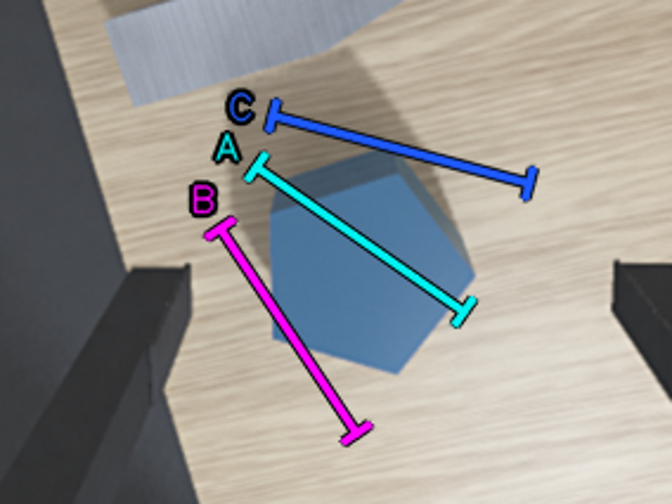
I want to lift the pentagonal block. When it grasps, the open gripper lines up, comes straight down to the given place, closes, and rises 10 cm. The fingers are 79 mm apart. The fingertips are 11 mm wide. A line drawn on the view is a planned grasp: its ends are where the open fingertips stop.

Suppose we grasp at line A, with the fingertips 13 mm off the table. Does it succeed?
Yes.
